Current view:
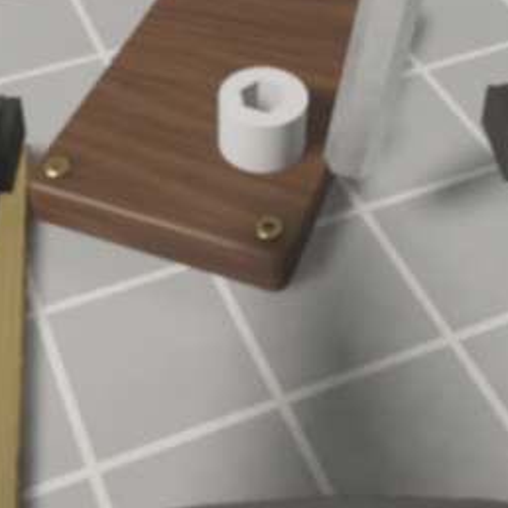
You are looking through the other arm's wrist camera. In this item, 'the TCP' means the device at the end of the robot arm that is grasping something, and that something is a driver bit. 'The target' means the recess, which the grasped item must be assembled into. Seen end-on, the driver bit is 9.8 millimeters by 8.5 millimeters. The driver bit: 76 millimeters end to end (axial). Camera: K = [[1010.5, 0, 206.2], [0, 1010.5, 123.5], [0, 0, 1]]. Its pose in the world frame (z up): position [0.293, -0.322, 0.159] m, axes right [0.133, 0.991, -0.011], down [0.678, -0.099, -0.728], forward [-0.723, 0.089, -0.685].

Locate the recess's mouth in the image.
(263, 96)

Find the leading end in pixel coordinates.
(349, 164)

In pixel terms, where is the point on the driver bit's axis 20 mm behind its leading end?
(371, 75)

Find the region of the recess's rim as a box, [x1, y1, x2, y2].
[239, 80, 287, 112]

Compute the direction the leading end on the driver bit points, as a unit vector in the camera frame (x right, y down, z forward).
[-0.11, 0.79, 0.61]

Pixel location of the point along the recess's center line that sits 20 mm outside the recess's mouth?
(266, 15)

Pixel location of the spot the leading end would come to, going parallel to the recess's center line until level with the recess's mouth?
(348, 169)

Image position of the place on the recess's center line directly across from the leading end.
(263, 91)

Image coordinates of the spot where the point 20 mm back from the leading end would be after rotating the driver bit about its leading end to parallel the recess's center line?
(359, 82)

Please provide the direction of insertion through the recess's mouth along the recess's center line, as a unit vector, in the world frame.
[0.00, 0.00, -1.00]

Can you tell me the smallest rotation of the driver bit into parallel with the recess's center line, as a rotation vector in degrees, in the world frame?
[8, 5, 0]

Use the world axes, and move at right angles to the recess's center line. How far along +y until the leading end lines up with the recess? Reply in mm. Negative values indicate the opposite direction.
-12.1

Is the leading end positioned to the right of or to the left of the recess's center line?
right

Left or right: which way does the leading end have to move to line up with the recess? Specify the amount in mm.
17.3 mm left

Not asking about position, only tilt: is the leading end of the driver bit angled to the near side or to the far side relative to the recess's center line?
near side

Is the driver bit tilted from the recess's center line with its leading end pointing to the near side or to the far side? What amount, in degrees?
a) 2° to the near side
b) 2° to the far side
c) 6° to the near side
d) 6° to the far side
c

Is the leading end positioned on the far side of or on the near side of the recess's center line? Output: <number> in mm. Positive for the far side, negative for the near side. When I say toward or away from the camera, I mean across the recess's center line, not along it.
-18.5
